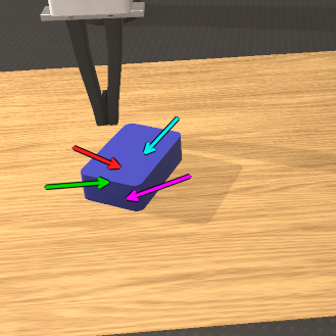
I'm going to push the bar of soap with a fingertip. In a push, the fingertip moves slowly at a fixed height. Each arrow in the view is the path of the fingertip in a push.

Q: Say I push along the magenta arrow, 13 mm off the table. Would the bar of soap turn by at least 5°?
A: Yes

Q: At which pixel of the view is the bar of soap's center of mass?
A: [133, 164]

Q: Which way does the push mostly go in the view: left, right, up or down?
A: left

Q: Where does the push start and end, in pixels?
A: From [189, 176] to [128, 198]
